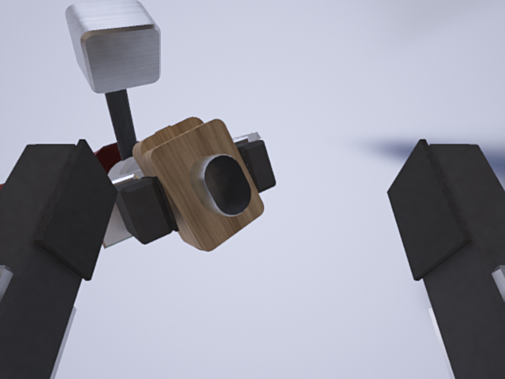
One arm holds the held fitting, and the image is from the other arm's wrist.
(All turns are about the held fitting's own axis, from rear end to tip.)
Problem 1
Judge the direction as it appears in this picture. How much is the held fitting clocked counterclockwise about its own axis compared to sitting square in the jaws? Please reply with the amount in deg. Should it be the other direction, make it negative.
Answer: 9
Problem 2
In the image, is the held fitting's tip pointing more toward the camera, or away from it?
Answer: Toward
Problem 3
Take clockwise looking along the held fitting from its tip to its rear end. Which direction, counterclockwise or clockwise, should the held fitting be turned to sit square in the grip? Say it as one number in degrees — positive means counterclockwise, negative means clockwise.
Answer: -9
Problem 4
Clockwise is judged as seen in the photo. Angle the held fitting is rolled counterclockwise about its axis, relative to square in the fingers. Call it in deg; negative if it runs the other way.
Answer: 9
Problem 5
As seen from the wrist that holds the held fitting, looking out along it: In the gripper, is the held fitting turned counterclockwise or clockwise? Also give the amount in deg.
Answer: Clockwise, 9 degrees
